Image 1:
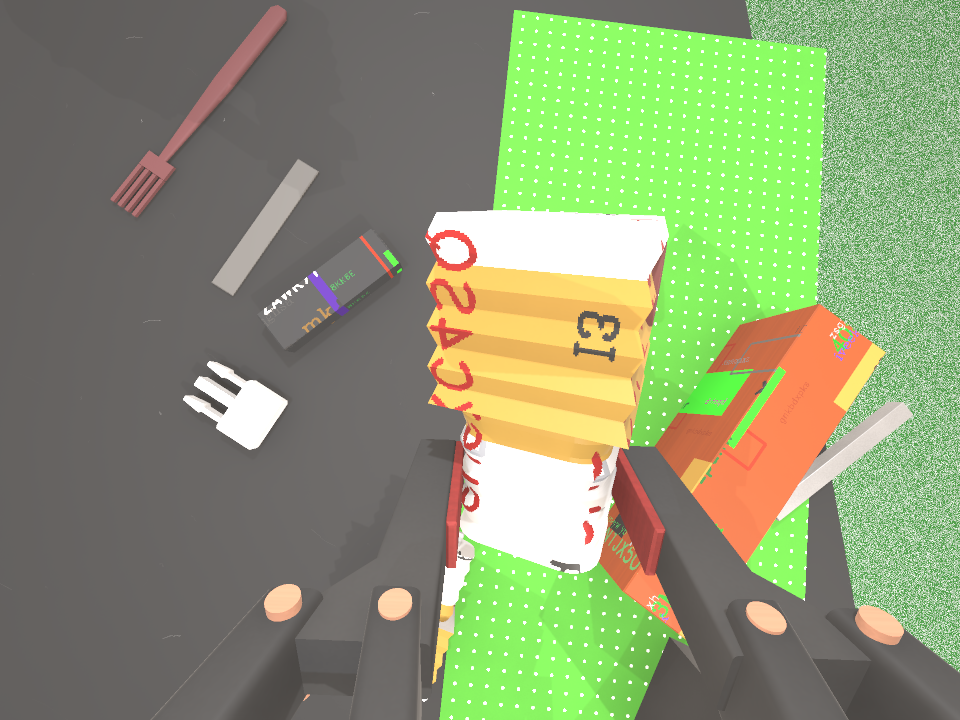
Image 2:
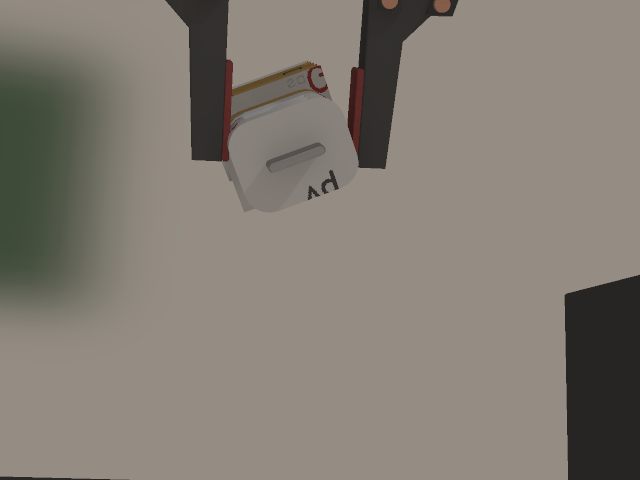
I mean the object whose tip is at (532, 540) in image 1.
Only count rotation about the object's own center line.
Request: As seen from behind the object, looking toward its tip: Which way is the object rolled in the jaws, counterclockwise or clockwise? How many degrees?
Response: clockwise, 22.8°

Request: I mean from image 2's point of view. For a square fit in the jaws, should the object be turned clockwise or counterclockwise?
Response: clockwise

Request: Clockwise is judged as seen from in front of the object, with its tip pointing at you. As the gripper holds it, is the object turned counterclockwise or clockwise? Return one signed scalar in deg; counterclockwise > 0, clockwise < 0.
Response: 22.8
